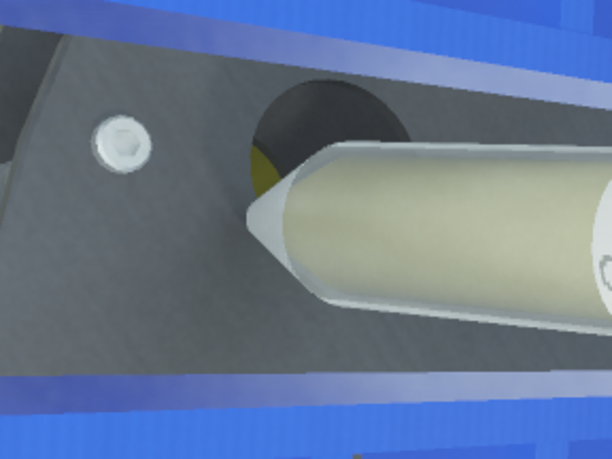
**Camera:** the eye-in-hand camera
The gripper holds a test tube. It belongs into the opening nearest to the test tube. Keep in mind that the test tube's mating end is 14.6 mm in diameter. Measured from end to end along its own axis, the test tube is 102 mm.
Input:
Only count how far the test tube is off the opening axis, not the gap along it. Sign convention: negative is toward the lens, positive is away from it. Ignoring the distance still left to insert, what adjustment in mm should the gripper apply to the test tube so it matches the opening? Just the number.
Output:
11

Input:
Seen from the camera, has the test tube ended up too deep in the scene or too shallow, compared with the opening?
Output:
Too shallow

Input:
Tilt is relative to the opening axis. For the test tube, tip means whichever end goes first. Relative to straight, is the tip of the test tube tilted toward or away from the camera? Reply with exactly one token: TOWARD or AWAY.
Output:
TOWARD

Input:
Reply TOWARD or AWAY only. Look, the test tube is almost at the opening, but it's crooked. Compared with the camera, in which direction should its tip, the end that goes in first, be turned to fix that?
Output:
AWAY

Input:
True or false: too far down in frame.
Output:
True

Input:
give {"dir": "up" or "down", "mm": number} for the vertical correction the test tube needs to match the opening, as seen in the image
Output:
{"dir": "up", "mm": 2}

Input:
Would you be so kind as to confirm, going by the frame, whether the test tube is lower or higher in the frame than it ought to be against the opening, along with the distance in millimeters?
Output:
Lower, 2 mm

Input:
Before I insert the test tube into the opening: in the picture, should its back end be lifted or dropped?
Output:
Lifted
